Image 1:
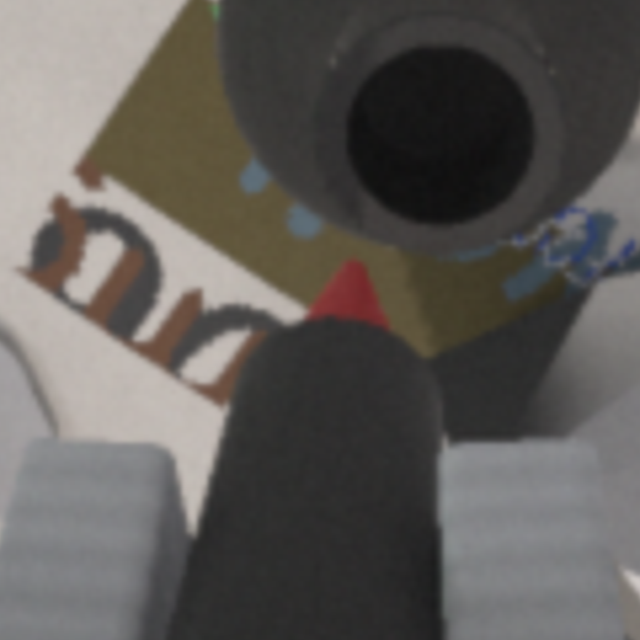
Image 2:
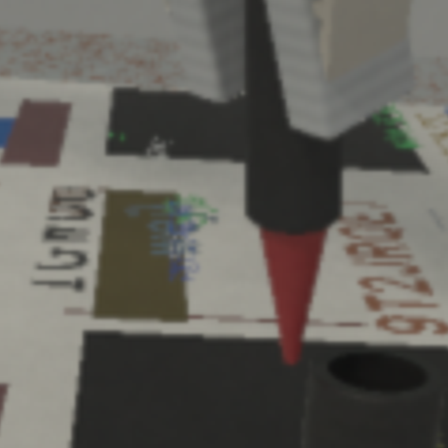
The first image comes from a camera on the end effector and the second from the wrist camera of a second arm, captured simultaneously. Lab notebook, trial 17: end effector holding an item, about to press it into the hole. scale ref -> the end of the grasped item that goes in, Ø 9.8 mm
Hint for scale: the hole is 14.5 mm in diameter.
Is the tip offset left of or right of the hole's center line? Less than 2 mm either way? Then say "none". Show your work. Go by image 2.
Tip at (291,360), hole at (377,371)
Gap along the axis ≈ 1.3 mm
Pushed straight in, it lands at (290,369)
Its miss has a component of 86.8 px left
Scale that way ≈ 7.06 px/mm
Offset = 86.8 / 7.06 = 12.3 mm
=> left
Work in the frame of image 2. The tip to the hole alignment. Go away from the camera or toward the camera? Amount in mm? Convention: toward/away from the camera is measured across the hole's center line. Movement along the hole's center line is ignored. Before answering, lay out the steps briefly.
Image 2: tip at (291,360), hole at (377,371)
Image 1: tip at (353,270), hole at (440,136)
Let g be the gap along the axis, d the offset away from image 2's camera, and s the offset to the right in image 2
s ≈ -12.3 mm
In image 2 it looks 0.2 mm out along the axis: 0.93 g + 0.37 d + 0.01 s = 0.2
In image 1 it looks 10.2 mm out along the axis: 0.23 g - 0.7 d - 0.68 s = 10.2
Solving: g = 1.2 mm, d = -2.2 mm
=> away, 2.2 mm
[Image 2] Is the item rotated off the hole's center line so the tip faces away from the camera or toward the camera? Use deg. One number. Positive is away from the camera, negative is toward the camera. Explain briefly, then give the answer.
Tip at (291,360)
30 mm back along its center line: (294,152)
If it were straight, that would be at (310,149)
The difference has a component of 3.2 px toward the camera
At about 1.86 px/mm, that's 3.2 / 1.86 = 1.7 mm
Its rear end leans asin(1.7 / 30) = 3° that way, so its tip points away from the camera
=> +3
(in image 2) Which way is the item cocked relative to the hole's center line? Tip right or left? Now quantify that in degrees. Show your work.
Tip at (291,360)
30 mm back along its center line: (294,152)
If it were straight, that would be at (310,149)
The difference has a component of 15.1 px left
At about 7.57 px/mm, that's 15.1 / 7.57 = 2.0 mm
Its rear end leans asin(2.0 / 30) = 4° that way, so its tip points right
=> right, 4°
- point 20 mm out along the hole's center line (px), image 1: (444,209)
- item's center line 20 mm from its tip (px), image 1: (338,394)
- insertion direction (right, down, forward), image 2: [-0.08, 0.91, 0.40]
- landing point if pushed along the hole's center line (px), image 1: (354,265)
